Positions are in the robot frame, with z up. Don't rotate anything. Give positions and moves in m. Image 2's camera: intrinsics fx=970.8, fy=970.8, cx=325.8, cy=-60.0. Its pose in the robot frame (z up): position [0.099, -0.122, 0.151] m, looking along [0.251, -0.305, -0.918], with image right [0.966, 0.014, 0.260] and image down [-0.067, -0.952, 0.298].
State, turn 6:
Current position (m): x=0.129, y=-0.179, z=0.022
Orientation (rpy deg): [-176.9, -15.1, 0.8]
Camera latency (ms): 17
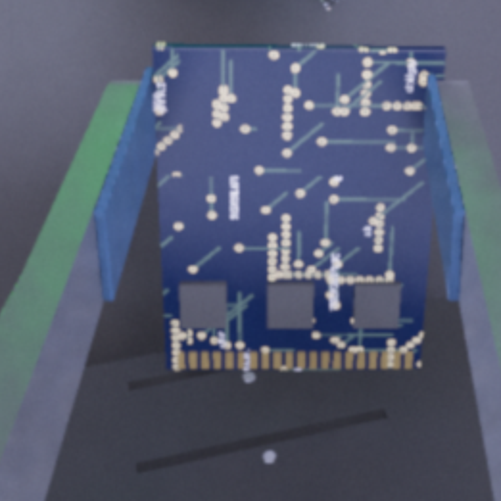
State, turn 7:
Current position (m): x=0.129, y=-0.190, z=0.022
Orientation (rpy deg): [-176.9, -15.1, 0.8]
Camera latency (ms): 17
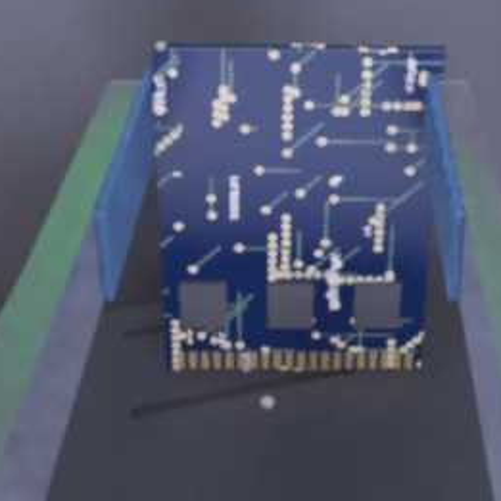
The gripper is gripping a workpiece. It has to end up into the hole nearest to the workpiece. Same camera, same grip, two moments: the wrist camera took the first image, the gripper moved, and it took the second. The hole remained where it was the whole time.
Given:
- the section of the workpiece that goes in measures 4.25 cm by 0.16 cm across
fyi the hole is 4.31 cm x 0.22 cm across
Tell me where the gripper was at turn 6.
x=0.129, y=-0.179, z=0.022

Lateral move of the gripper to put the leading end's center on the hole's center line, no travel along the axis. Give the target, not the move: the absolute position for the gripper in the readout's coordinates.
x=0.123, y=-0.190, z=0.023

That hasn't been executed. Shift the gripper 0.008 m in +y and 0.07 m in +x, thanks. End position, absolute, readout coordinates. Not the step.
x=0.199, y=-0.182, z=0.022
